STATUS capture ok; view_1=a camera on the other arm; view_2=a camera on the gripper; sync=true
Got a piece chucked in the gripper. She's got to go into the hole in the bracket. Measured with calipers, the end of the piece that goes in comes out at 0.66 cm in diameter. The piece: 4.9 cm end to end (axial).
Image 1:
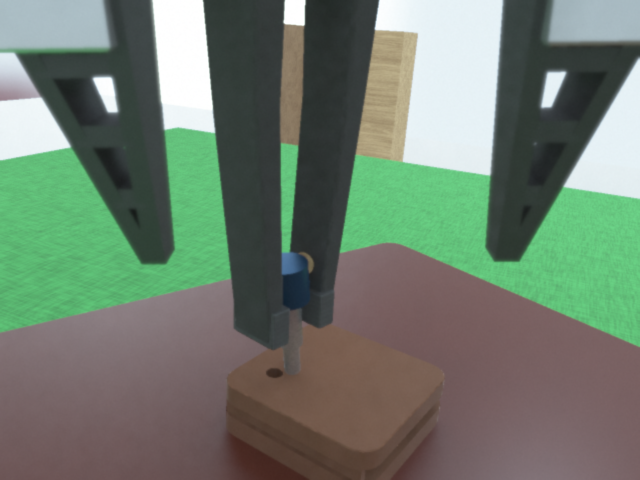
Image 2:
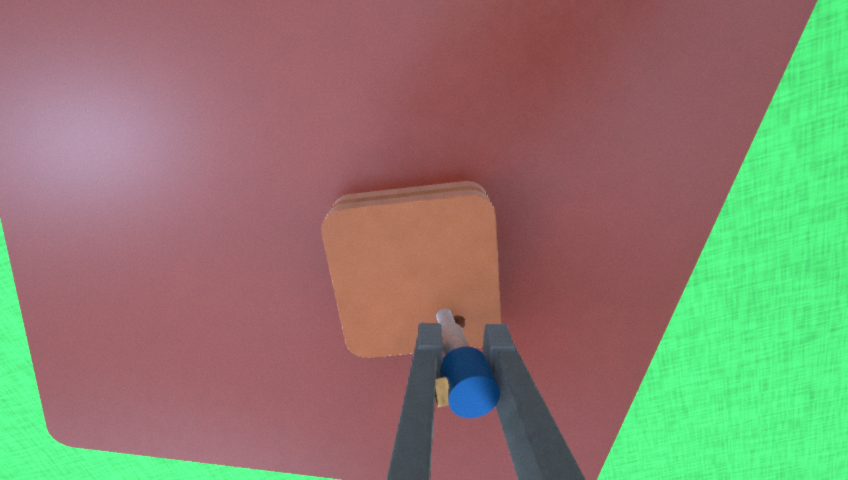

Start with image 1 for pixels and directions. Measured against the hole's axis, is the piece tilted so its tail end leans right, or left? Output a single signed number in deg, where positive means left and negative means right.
6

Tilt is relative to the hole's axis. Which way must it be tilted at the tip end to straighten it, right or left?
left

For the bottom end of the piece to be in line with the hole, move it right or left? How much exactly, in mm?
7.2 mm left

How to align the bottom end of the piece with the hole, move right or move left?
left
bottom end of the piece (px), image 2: x=443, y=315
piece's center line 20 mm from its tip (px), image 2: x=454, y=343

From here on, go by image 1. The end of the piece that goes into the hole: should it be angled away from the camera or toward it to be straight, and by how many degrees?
Toward the camera, 6°

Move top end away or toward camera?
away
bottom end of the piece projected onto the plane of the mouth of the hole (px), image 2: x=443, y=314
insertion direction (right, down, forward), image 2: [0.00, -0.39, 0.92]
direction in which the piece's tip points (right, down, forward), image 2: [-0.15, -0.39, 0.91]

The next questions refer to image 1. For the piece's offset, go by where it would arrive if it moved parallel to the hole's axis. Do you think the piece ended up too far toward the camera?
No
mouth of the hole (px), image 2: x=457, y=322
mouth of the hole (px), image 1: x=274, y=372
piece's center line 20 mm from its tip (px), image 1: x=289, y=329
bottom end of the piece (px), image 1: x=292, y=370
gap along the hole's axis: 0.6 mm
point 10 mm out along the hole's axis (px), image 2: x=459, y=336
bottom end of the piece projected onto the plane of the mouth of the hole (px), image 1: x=292, y=371
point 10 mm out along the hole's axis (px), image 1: x=275, y=351
